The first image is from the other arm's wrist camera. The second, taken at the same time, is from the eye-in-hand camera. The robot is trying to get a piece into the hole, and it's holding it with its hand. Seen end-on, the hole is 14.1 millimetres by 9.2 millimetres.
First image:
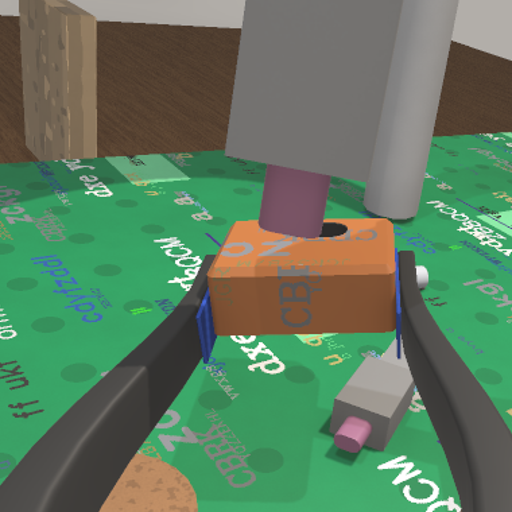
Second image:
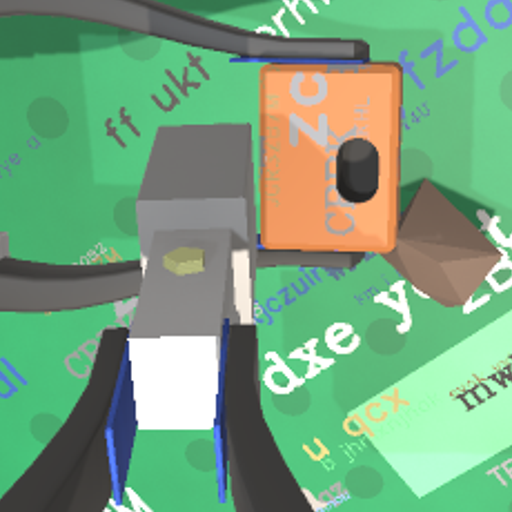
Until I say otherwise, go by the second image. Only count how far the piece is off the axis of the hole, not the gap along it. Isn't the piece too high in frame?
Yes
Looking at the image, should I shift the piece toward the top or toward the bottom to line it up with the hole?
Shift it toward the bottom of the image.
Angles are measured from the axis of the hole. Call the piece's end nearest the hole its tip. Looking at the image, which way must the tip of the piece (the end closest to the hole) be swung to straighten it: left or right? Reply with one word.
right
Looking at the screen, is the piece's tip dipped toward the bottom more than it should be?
No
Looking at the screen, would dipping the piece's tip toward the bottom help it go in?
Yes
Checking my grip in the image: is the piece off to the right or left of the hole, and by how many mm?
Left, 30 mm
